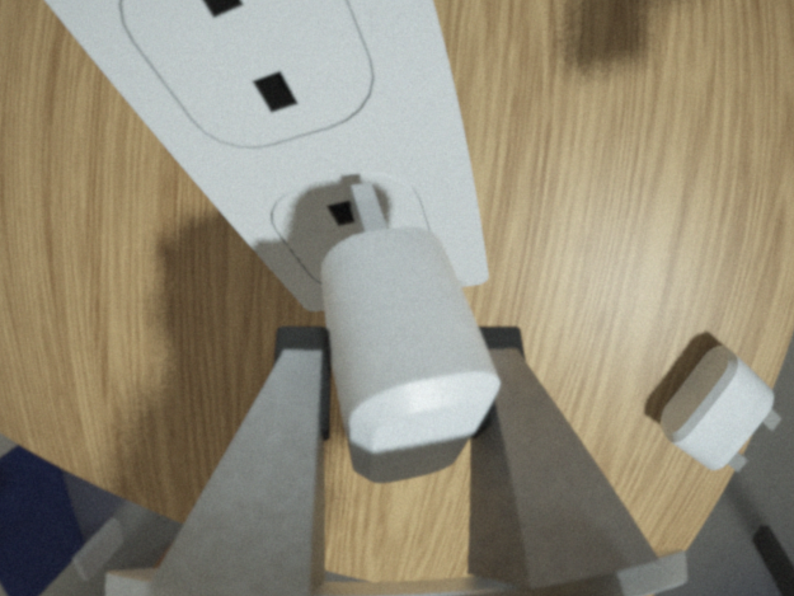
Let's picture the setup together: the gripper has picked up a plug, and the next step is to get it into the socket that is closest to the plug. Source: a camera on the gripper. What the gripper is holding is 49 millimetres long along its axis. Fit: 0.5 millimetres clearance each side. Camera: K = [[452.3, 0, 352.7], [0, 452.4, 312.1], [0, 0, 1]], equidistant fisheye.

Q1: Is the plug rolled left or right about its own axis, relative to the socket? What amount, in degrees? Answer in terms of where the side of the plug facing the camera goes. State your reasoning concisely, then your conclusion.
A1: Across its tip, its midline runs from x=351, y=235 to x=369, y=232
Matched to the socket, that would run from x=352, y=237 to x=369, y=230
So it's rolled about 19° right
So: right, 19°

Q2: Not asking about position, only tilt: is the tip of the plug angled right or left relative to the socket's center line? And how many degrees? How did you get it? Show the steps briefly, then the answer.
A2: Tip at x=360, y=234
30 mm back along its center line: x=393, y=349
If it were straight, that would be at x=362, y=362
The difference has a component of 31.2 px right
At about 5.5 px/mm, that's 31.2 / 5.5 = 5.7 mm
Its back end leans asin(5.7 / 30) = 11° that way, so its tip points left
So: left, 11°

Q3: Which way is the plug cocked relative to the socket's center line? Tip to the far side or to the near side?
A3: far side

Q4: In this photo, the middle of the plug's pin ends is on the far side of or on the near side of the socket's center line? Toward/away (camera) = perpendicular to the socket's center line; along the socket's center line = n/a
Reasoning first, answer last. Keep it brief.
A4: Tip at x=360, y=234, socket at x=358, y=240
Gap along the axis ≈ 8.1 mm
Pushed straight in, it lands at x=360, y=206
Its miss has a component of 34.2 px to the near side
Scale that way ≈ 2.65 px/mm
Offset = 34.2 / 2.65 = 12.9 mm
So: near side

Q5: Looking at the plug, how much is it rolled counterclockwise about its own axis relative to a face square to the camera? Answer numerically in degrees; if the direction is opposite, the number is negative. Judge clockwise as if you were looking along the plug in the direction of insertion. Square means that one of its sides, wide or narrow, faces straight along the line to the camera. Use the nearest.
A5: -12

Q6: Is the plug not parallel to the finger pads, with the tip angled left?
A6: yes
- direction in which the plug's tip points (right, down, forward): [-0.19, -0.79, 0.58]
